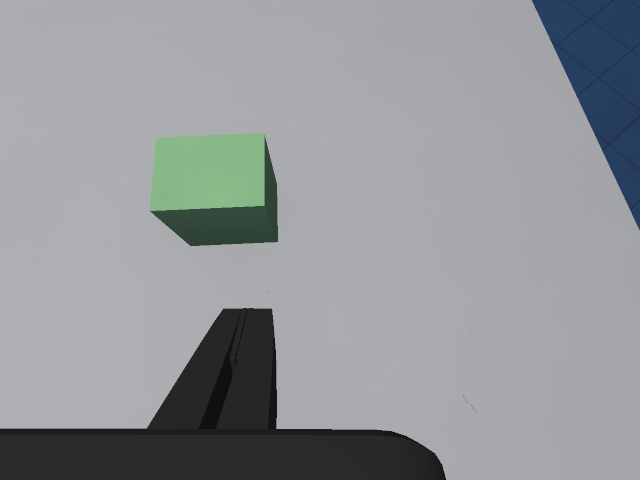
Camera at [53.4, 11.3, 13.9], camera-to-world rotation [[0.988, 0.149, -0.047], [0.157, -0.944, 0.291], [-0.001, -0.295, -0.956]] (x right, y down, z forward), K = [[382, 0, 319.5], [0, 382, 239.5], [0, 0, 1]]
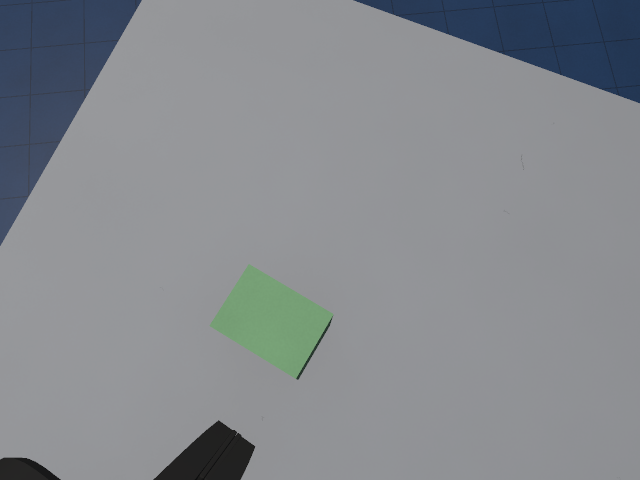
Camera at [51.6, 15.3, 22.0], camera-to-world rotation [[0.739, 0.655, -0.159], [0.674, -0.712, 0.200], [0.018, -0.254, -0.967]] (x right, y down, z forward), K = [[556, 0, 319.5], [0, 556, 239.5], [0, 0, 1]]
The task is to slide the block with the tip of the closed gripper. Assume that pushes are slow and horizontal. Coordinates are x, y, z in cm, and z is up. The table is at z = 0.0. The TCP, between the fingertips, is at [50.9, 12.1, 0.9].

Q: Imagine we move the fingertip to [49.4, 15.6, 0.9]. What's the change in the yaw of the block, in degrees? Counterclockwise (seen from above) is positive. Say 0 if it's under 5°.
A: 0
